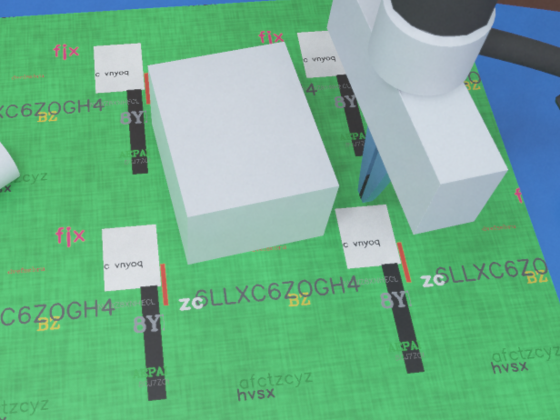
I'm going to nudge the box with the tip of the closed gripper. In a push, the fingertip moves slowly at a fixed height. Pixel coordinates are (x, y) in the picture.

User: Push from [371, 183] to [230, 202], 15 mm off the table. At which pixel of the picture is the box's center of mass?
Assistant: [236, 151]

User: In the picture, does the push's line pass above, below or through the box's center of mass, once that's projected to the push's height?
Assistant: Below it

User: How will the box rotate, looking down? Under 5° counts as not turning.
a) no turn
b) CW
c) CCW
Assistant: b
